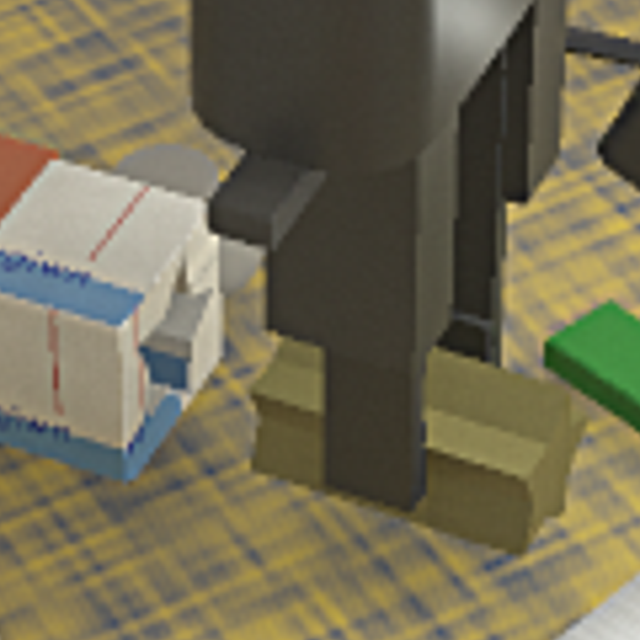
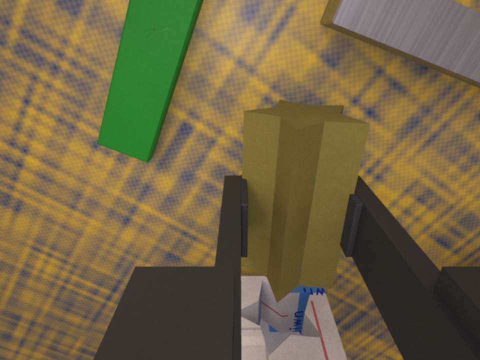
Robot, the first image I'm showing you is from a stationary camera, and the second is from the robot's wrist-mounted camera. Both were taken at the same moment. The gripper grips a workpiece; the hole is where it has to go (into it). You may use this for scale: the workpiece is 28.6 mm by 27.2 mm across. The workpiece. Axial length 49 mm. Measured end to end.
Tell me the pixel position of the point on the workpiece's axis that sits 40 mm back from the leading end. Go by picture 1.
(502, 455)

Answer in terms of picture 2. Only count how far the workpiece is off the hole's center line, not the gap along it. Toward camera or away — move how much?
1 mm toward the camera.

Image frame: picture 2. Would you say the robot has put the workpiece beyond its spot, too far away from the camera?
Yes

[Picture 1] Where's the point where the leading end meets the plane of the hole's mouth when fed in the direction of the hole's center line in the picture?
(170, 352)

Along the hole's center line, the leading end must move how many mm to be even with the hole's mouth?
20 mm

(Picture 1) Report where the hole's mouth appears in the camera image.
(172, 344)

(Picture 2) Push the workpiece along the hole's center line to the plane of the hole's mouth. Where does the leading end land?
(282, 310)

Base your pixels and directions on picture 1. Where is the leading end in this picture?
(281, 385)

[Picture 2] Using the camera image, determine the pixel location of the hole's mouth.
(279, 312)

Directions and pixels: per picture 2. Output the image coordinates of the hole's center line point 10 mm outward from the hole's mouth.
(281, 292)

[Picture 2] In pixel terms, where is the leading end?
(286, 266)

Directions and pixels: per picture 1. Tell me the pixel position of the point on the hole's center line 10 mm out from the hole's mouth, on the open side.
(226, 360)

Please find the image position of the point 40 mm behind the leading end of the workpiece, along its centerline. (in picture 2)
(301, 148)
